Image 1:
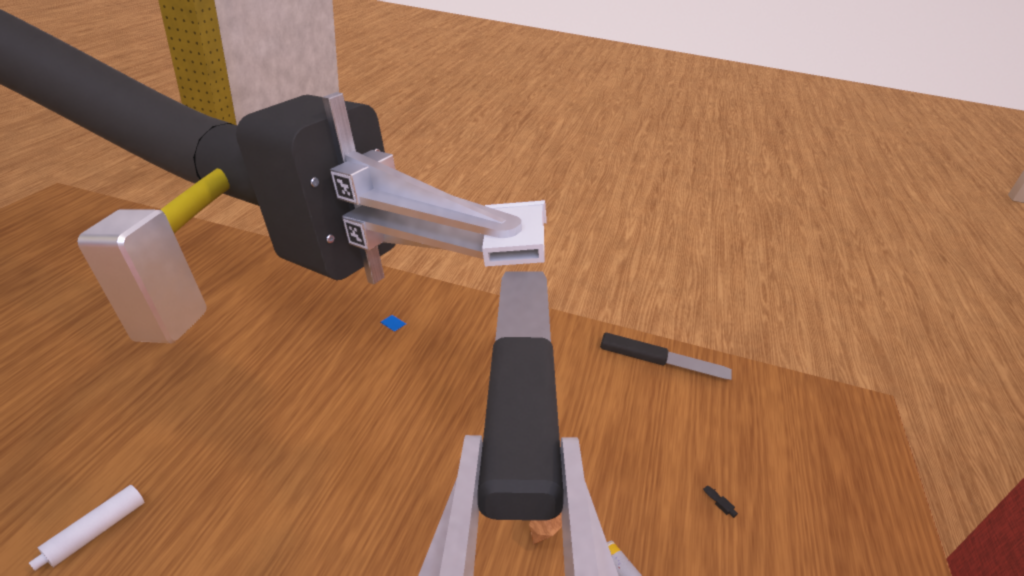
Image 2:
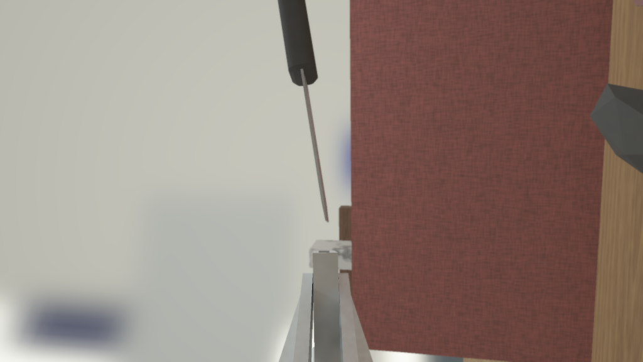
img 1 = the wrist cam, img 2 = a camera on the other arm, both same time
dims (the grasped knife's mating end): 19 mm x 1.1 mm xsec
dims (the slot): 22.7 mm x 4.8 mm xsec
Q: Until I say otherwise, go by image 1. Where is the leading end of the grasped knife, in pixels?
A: (524, 271)

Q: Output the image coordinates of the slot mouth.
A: (513, 255)

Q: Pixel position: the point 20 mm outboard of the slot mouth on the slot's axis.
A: (512, 278)

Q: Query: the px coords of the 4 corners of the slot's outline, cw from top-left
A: (488, 252), (538, 248), (539, 258), (489, 261)

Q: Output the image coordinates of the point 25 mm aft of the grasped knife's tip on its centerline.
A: (523, 297)

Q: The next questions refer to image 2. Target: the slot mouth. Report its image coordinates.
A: (324, 251)

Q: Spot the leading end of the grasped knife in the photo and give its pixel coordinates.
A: (327, 221)

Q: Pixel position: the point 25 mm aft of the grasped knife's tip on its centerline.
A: (318, 164)

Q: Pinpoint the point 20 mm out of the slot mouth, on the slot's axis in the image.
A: (323, 202)

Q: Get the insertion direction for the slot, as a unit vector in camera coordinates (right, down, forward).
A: [0.02, 0.99, -0.15]

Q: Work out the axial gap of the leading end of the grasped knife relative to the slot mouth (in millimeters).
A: 12

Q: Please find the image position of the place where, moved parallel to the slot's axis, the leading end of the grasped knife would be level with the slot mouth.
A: (327, 251)

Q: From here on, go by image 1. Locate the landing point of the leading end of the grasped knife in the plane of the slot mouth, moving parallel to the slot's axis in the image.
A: (524, 257)

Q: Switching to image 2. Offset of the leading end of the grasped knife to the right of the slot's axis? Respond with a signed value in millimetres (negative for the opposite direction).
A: 1

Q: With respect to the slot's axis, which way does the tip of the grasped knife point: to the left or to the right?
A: right

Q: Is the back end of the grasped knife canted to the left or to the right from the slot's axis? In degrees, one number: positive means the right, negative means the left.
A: -8

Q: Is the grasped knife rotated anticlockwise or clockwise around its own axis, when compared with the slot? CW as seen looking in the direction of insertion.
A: clockwise

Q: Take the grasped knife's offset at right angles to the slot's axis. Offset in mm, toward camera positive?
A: -5 mm

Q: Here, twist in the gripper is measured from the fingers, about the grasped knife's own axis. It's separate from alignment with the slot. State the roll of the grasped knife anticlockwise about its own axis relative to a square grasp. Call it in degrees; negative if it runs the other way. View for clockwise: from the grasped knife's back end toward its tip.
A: 1

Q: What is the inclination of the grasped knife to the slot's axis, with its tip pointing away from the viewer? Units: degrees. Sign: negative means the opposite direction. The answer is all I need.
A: -1
